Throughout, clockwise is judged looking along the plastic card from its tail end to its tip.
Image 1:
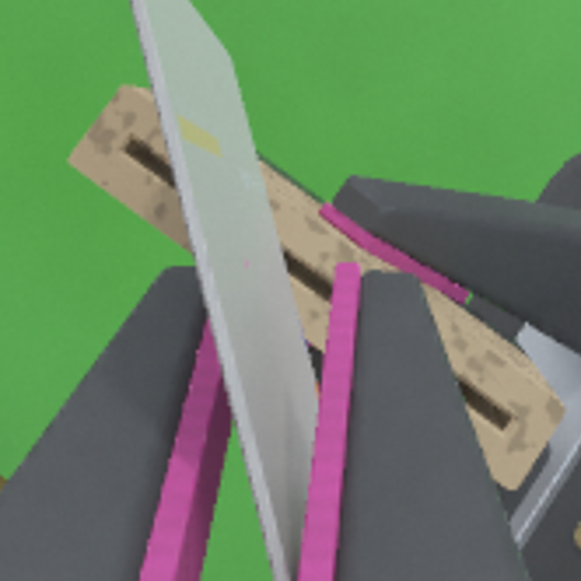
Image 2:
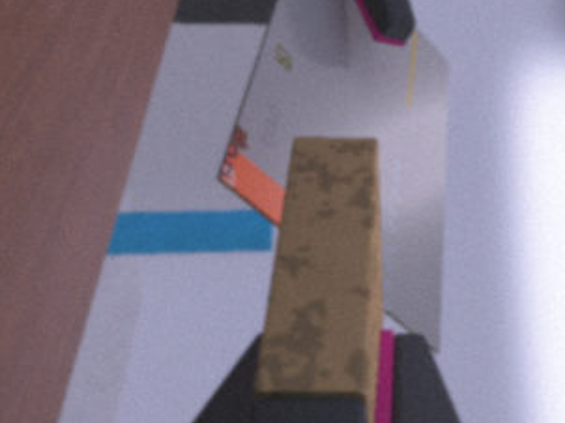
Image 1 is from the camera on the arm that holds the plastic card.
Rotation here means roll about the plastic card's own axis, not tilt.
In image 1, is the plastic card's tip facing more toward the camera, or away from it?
away
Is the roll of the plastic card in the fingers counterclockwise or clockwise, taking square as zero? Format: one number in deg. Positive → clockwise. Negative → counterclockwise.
-18
